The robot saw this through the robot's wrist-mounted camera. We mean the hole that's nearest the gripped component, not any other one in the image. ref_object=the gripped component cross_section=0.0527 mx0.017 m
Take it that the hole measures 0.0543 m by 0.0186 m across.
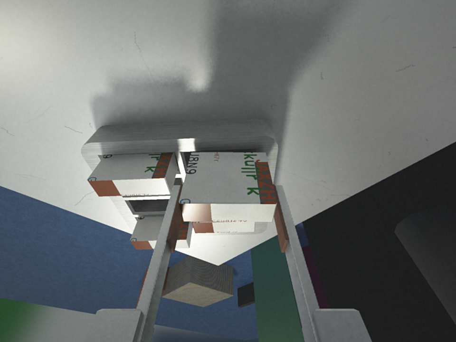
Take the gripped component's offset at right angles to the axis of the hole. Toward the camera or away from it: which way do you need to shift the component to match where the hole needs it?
Away
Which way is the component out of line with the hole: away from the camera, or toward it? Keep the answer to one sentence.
It is out of line toward the camera.
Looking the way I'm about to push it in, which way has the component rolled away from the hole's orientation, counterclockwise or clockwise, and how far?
Clockwise, 3°.
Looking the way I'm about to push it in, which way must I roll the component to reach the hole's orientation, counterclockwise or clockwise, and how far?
Counterclockwise, 3°.
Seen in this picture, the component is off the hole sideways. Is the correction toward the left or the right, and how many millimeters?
Toward the left, 6.0 mm
